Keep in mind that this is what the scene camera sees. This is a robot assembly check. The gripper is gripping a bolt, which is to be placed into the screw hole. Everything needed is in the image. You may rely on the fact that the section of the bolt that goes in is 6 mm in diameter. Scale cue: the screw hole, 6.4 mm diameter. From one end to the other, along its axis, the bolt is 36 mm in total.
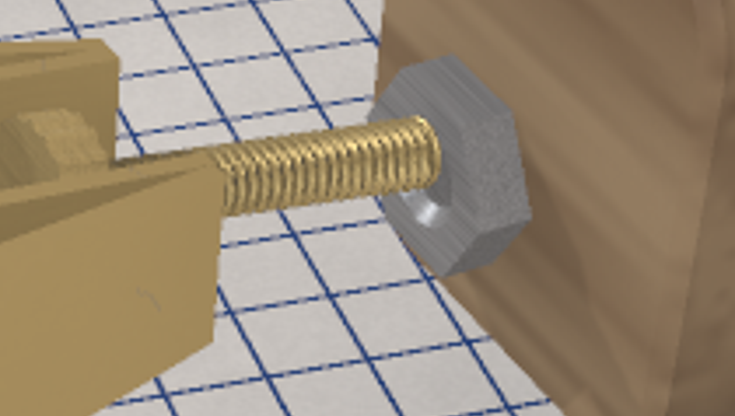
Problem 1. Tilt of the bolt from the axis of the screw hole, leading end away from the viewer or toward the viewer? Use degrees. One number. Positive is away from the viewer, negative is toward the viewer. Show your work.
If it were straight, the bolt would be seen about 62° from end-on
It's seen about 58° from end-on
Its tail end leans 62 - 58 = 4° toward the viewer, so its leading end points away from the viewer
Final answer: 4
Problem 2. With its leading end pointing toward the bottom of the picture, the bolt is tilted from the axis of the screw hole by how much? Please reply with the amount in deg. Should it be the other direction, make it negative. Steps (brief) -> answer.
Leading end at (422, 152)
10 mm back along its center line: (315, 167)
If it were straight, that would be at (314, 182)
The difference has a component of 14.5 px toward the top of the picture
At about 12.67 px/mm, that's 14.5 / 12.67 = 1.1 mm
Its tail end leans asin(1.1 / 10) = 6° that way, so its leading end points toward the bottom of the picture
Final answer: 6
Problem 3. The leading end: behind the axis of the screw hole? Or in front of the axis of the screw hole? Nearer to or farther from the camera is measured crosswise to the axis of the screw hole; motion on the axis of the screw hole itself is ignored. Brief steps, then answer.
Leading end at (422, 152), screw hole at (421, 173)
Gap along the axis ≈ 1.5 mm
Pushed straight in, it lands at (438, 147)
Its miss has a component of 23.3 px toward the viewer
Scale that way ≈ 5.9 px/mm
Offset = 23.3 / 5.9 = 3.9 mm
Final answer: In front
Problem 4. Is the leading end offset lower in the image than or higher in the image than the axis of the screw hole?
Higher
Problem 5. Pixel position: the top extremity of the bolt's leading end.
(416, 116)
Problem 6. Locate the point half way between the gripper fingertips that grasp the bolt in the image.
(156, 189)
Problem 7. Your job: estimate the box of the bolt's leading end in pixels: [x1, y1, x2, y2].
[403, 116, 442, 187]
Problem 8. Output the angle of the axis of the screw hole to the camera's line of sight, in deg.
62 degrees
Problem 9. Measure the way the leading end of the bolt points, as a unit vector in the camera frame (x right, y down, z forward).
[0.90, -0.13, 0.42]
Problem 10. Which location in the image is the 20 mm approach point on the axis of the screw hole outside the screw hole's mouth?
(205, 235)
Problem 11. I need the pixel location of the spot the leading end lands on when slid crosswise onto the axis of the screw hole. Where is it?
(406, 178)
